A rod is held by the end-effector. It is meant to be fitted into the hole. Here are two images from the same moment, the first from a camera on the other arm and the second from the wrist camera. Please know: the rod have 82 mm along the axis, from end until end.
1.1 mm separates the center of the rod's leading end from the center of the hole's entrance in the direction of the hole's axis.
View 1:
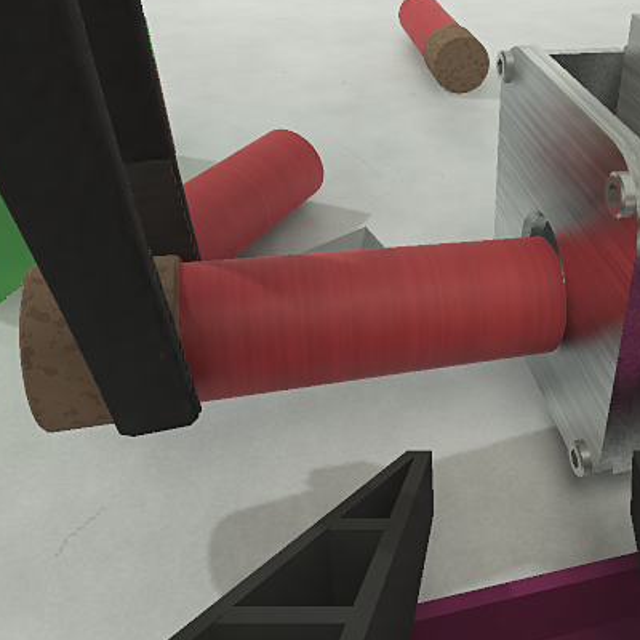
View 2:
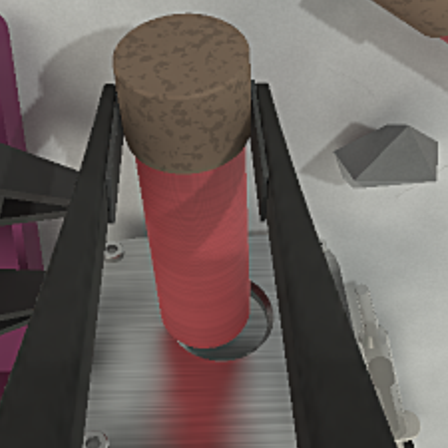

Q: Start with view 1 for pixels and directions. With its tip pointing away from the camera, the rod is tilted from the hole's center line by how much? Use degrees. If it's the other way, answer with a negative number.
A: 5
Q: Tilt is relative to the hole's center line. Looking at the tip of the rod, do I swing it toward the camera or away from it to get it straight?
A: Toward
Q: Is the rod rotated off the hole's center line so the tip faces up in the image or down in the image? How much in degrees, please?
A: down, 2°
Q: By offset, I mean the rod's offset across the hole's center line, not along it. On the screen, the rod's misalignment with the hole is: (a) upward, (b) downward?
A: (b) downward
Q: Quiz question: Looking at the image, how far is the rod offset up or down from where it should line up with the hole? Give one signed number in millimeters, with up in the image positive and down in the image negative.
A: -4 mm
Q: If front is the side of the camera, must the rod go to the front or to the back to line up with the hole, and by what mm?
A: To the back, 2 mm.
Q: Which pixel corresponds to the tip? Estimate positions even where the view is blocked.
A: (541, 294)
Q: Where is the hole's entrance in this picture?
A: (541, 276)
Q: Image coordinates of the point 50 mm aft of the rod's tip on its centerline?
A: (269, 323)
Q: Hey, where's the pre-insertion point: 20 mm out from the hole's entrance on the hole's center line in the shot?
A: (442, 289)
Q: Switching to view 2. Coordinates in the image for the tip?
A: (205, 306)
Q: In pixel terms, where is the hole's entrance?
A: (220, 314)
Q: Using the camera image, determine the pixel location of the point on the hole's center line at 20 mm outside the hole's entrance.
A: (220, 260)
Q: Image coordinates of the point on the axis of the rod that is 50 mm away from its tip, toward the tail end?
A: (192, 171)
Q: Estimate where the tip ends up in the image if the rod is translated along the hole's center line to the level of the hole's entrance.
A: (205, 309)
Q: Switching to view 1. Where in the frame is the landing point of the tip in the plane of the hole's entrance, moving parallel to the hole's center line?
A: (547, 293)
